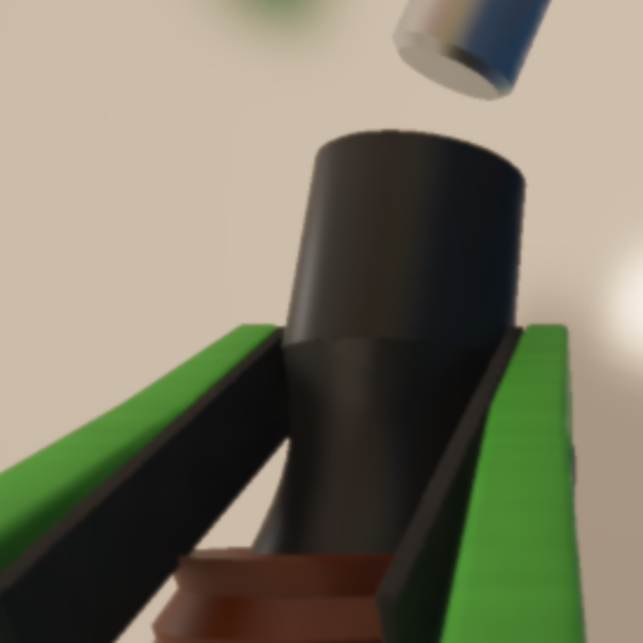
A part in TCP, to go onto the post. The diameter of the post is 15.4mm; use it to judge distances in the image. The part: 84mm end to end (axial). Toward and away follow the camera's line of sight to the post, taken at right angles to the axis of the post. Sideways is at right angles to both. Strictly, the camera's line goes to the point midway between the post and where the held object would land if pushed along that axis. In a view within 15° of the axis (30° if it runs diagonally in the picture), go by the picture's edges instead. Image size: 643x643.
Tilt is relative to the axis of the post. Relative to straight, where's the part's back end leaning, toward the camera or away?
It's leaning toward the camera.
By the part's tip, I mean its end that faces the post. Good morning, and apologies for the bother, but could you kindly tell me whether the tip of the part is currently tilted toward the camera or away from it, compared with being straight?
Away
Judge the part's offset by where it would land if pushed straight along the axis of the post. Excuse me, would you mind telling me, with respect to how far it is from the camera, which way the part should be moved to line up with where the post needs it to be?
Farther from the camera
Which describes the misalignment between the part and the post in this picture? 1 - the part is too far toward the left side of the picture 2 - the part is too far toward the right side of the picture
2
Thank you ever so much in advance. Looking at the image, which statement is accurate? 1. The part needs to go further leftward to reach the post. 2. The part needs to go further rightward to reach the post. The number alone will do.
1
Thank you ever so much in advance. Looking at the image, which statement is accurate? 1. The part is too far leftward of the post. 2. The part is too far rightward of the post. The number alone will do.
2
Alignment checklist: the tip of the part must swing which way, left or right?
right
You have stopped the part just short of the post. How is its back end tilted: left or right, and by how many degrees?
Right, 14°
